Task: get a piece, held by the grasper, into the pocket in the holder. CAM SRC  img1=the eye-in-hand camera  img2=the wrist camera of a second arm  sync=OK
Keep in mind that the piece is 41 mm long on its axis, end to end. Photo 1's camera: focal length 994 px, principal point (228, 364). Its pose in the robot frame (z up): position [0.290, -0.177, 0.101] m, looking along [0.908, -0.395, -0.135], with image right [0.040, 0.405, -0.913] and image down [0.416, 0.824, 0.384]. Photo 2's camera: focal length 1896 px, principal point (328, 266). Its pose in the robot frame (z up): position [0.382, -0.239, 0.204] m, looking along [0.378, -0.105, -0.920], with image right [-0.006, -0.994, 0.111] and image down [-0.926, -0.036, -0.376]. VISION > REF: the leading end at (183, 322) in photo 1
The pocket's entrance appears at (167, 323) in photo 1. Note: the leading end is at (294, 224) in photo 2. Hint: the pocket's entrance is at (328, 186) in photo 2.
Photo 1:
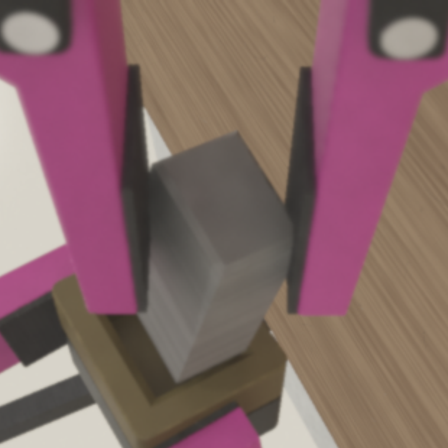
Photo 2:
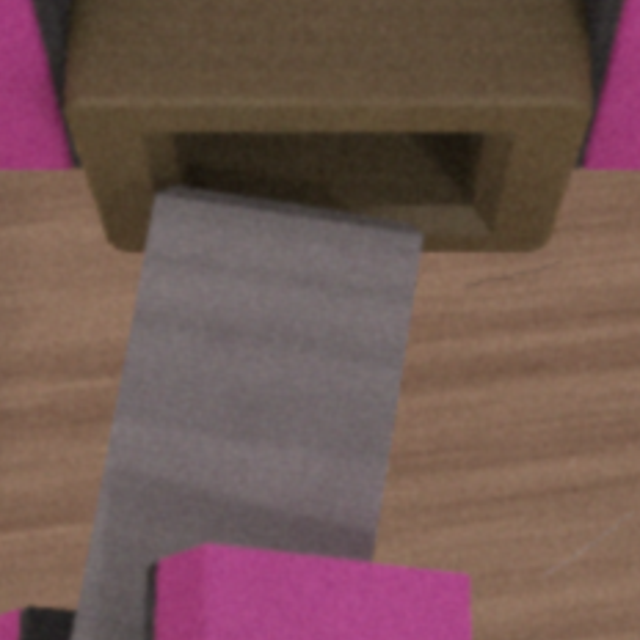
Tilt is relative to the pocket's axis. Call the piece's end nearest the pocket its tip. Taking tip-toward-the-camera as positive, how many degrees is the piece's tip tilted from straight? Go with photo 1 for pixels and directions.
-5.7 degrees
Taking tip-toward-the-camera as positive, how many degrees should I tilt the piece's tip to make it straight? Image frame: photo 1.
5.7 degrees
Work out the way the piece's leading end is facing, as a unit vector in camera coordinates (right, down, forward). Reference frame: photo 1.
[-0.19, 0.35, 0.92]
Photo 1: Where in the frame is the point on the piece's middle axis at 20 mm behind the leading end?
(204, 269)
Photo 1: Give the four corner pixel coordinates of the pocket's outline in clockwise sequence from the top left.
(96, 296), (178, 256), (240, 350), (155, 394)
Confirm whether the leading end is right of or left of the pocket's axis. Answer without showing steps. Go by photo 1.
right
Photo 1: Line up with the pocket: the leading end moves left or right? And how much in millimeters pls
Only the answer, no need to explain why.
3 mm left
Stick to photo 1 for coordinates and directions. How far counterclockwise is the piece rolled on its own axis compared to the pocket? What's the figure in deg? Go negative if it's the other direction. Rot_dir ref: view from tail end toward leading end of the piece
0.3
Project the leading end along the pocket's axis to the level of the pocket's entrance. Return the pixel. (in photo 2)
(294, 196)
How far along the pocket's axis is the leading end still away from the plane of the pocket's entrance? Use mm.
2 mm
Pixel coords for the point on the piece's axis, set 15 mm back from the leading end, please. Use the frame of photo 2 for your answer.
(258, 434)
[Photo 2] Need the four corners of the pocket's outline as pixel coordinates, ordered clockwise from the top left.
(167, 142), (488, 142), (471, 226), (185, 226)
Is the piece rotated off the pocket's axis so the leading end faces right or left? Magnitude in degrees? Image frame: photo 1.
9.8 degrees left
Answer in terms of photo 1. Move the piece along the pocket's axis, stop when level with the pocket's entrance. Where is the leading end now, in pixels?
(184, 328)
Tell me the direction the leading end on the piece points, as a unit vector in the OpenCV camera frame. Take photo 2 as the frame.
[0.16, -0.96, 0.21]
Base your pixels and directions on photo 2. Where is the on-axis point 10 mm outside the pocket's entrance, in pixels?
(328, 324)
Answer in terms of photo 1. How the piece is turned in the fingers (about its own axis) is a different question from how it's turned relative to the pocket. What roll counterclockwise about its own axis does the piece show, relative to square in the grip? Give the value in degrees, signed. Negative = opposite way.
30.4
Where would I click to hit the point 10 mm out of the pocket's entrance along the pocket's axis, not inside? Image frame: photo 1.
(164, 293)
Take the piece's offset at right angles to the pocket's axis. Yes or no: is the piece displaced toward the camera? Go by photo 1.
Yes
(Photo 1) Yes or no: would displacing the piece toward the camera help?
No
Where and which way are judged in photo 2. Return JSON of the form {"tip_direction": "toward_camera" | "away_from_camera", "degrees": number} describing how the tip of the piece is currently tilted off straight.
{"tip_direction": "toward_camera", "degrees": 6.6}
